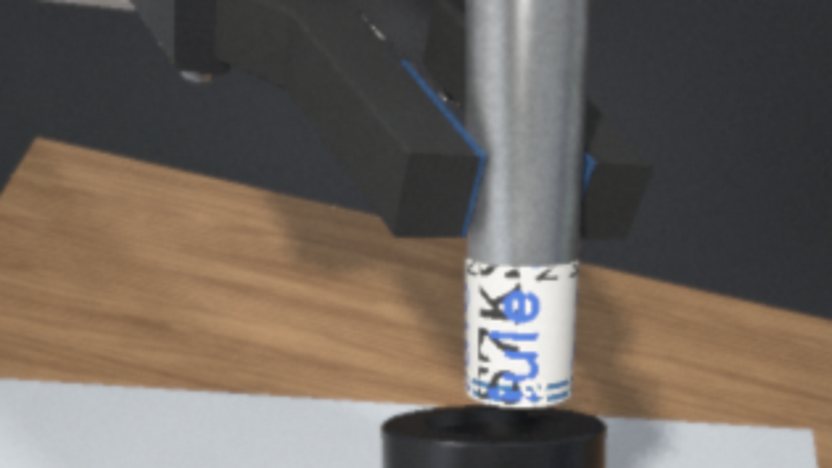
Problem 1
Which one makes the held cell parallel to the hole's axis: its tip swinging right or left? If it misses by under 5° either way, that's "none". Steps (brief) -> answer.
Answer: Tip at (519, 394)
30 mm back along its center line: (525, 154)
If it were straight, that would be at (521, 155)
The difference has a component of 3.5 px right
At about 8.08 px/mm, that's 3.5 / 8.08 = 0.4 mm
Its back end leans asin(0.4 / 30) = 1° that way, so its tip points left
Answer: none
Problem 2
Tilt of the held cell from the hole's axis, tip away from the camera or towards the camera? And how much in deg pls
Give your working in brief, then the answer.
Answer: If it were straight, the held cell would be seen about 82° from end-on
It's seen about 74° from end-on
Its back end leans 82 - 74 = 8° towards the camera, so its tip points away from the camera
Answer: 8° away
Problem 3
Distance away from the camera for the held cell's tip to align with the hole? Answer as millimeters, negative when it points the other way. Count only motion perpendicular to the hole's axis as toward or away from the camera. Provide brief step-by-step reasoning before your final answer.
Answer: Tip at (519, 394), hole at (493, 421)
Gap along the axis ≈ 3.7 mm
Pushed straight in, it lands at (518, 421)
Its miss has a component of 0.4 px away from the camera
Scale that way ≈ 1.28 px/mm
Offset = 0.4 / 1.28 = 0.3 mm
Answer: -0.3
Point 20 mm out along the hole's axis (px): (493, 269)
